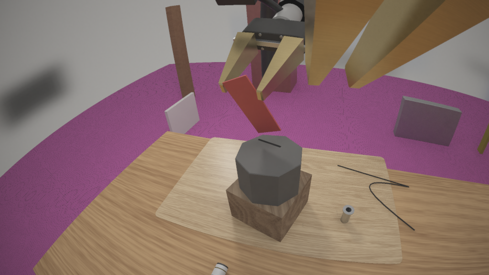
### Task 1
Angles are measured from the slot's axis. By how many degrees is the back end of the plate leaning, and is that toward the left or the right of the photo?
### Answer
25°, toward the left.
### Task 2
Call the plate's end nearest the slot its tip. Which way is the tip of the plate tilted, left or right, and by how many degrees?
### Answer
Right, 25 degrees
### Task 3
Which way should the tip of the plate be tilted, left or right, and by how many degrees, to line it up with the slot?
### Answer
Left, 25 degrees
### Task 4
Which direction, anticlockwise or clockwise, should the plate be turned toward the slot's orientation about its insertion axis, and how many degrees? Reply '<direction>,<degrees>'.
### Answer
clockwise,10
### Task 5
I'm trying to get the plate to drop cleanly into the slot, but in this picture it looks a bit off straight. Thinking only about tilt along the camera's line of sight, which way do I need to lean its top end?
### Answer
Away from the camera
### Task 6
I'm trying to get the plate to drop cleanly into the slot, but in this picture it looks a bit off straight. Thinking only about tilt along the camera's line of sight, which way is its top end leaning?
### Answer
Toward the camera
